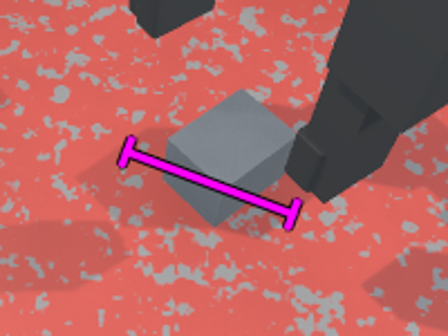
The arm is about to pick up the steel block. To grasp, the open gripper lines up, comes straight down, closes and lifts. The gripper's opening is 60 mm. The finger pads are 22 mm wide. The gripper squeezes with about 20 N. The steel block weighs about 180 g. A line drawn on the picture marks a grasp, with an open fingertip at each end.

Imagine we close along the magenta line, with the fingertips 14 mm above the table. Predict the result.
It's held firmly, and lifts cleanly.
